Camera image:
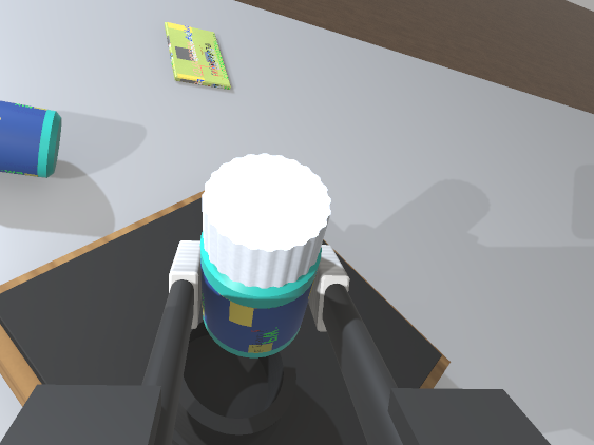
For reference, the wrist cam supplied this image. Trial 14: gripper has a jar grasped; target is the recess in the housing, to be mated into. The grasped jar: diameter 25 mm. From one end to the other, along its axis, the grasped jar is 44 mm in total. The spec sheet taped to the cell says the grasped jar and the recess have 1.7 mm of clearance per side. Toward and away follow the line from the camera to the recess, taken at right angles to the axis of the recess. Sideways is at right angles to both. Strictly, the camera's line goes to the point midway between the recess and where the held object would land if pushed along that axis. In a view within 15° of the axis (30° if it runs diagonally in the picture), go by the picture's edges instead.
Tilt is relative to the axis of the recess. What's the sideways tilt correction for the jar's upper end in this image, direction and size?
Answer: Right, 12°
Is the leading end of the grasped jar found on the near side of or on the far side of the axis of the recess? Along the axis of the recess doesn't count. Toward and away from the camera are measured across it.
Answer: far side
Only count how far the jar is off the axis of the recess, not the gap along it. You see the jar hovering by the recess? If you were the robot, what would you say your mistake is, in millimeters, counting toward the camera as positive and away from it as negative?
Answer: -6 mm
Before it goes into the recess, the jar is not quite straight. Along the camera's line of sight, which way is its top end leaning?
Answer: Toward the camera
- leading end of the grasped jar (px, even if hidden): (252, 313)
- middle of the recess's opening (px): (233, 363)
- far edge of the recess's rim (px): (258, 325)
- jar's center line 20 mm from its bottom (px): (257, 270)
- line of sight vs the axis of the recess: 30 deg
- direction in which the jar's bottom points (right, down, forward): [-0.08, 0.65, 0.75]
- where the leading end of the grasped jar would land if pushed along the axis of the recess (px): (234, 339)
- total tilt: 16 deg
